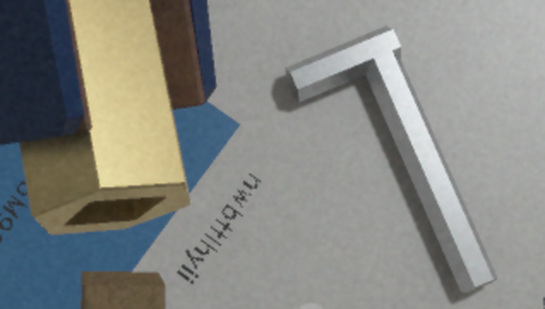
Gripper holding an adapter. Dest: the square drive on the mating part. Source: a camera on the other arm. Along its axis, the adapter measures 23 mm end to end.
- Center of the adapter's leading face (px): x=114, y=211
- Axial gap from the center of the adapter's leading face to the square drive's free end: 7.8 mm
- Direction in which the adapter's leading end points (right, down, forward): [0.17, 0.97, -0.18]
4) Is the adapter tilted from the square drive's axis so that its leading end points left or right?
Right
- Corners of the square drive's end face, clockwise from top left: x=81, y=271, x=158, y=271, x=166, y=286, x=83, y=285
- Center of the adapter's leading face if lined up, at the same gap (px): x=123, y=212
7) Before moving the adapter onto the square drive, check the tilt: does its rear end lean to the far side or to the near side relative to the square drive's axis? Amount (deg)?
Far side, 21.0°
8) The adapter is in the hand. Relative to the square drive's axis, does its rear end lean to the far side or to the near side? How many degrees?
Far side, 21.0°
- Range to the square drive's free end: 12.4 cm
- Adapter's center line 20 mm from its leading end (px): x=85, y=54
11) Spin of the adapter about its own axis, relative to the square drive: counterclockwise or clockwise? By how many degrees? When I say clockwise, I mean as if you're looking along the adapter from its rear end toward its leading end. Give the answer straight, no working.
Counterclockwise, 20.4°
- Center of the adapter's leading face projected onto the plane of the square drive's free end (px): x=112, y=276
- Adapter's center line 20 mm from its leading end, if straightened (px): x=117, y=37
